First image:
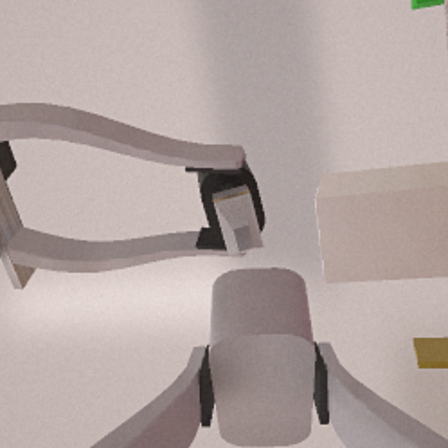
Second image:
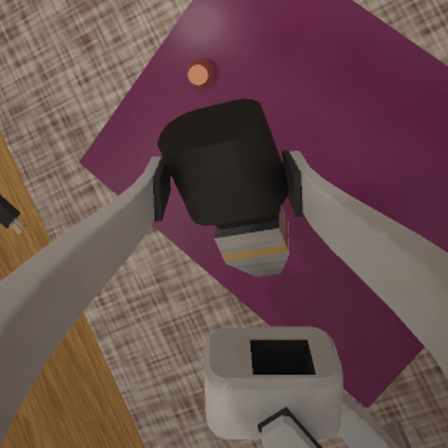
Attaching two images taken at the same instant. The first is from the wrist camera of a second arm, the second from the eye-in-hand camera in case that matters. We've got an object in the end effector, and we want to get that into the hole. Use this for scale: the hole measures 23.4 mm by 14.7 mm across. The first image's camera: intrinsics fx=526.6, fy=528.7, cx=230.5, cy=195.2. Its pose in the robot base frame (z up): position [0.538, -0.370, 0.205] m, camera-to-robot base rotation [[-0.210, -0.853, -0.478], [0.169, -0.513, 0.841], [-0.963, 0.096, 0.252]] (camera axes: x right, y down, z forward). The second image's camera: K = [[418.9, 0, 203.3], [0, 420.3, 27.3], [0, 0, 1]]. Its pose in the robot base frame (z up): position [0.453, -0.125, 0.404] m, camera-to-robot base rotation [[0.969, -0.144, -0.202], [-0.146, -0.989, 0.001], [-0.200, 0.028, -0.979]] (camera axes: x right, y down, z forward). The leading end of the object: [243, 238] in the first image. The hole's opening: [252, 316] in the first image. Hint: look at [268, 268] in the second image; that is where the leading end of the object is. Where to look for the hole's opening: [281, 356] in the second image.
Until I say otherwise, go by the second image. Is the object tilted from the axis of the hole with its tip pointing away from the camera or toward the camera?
away
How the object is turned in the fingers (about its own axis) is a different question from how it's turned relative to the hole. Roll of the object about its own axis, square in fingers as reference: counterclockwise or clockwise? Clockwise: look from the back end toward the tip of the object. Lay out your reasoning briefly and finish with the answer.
Across its tip, its midline runs from [256, 269] to [280, 266]
Square in the fingers, that would run from [256, 271] to [280, 265]
So it's rolled about 9° clockwise
Answer: clockwise
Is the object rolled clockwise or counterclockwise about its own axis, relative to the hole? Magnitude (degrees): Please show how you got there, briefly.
Across its tip, its midline runs from [256, 269] to [280, 266]
Matched to the hole, that would run from [256, 271] to [280, 264]
So it's rolled about 10° clockwise
Answer: 10° clockwise
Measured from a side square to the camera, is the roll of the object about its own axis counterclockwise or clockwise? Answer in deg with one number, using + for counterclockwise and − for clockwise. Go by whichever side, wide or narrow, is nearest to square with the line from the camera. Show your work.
Across its tip, its midline runs from [256, 269] to [280, 266]
Square to the camera, that would run from [256, 273] to [279, 262]
So it's rolled about 20° clockwise
Answer: -20
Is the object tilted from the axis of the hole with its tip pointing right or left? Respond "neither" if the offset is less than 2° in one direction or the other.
right
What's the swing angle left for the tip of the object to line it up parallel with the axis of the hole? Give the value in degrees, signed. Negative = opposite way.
17
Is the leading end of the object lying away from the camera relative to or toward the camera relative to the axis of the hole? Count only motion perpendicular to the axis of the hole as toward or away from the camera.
toward
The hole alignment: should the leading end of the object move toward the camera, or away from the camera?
away
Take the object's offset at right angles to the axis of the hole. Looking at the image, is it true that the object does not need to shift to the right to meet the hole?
No
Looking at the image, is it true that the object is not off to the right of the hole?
Yes
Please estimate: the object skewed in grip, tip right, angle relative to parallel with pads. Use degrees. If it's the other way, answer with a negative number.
17
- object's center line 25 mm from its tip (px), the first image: [235, 214]
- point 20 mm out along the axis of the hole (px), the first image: [251, 268]
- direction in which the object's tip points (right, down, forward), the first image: [0.11, 0.32, -0.94]
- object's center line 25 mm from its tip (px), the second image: [246, 215]
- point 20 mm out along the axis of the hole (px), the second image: [281, 310]
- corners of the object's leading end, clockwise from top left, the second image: [256, 263], [280, 259], [280, 273], [256, 276]
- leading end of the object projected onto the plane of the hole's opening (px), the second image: [269, 362]
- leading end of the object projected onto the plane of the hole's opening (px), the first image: [245, 327]
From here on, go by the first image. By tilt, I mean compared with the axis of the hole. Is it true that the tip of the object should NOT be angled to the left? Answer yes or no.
no
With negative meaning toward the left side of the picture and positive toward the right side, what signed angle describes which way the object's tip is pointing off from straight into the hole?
+7°
